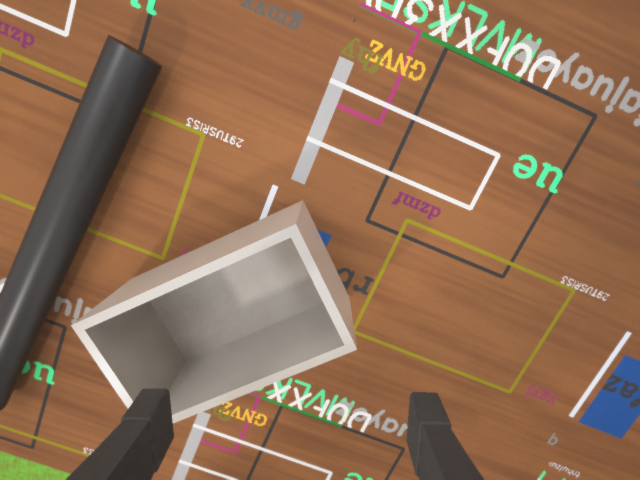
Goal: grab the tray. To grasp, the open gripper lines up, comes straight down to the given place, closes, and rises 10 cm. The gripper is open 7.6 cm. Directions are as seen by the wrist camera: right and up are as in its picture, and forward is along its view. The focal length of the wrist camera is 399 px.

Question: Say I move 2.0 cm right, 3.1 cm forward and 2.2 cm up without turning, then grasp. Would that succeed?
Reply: No.

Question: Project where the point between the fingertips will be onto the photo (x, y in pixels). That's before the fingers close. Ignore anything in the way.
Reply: (346, 326)

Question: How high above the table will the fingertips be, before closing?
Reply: 5.6 cm

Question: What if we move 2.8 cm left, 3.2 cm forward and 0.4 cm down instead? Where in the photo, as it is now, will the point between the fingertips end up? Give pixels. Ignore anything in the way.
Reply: (226, 391)

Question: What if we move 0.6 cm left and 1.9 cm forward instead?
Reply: (278, 392)
